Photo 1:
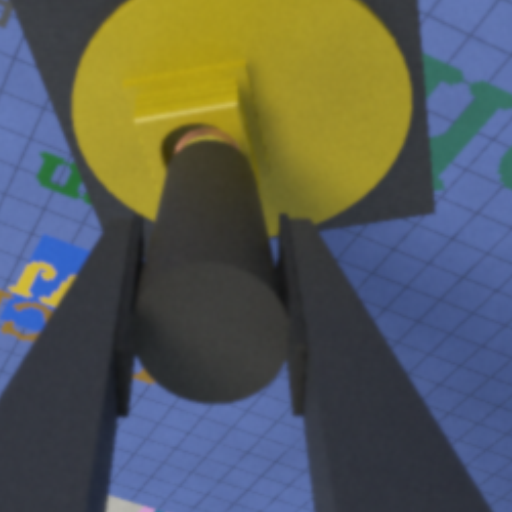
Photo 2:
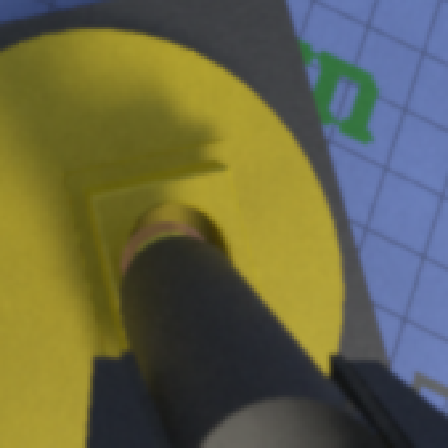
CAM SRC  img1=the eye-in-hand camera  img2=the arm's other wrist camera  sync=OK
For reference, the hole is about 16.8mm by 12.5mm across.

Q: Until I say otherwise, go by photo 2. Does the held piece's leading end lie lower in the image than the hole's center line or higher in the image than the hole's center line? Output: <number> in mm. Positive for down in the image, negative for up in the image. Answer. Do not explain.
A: 0.5
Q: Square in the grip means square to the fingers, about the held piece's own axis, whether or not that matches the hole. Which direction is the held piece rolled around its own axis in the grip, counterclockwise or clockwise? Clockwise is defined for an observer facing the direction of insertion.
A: Counterclockwise
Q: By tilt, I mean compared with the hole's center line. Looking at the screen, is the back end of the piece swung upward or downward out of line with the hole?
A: downward
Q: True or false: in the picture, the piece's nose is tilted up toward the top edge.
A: True
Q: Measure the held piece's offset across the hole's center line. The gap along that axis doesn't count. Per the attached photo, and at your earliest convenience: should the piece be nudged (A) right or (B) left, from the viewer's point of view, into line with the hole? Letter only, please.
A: A
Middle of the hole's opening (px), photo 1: (199, 161)
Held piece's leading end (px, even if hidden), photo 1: (211, 165)
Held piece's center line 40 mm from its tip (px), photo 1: (210, 304)
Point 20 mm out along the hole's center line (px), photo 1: (198, 242)
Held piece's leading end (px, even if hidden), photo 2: (170, 281)
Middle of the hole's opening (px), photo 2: (183, 274)
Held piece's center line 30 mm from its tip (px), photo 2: (241, 420)
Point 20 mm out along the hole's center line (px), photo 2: (226, 314)
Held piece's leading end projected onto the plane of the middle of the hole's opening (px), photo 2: (167, 278)
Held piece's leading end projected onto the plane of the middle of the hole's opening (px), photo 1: (211, 159)
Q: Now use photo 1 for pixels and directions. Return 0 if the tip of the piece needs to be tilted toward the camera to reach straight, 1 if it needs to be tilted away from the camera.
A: 0
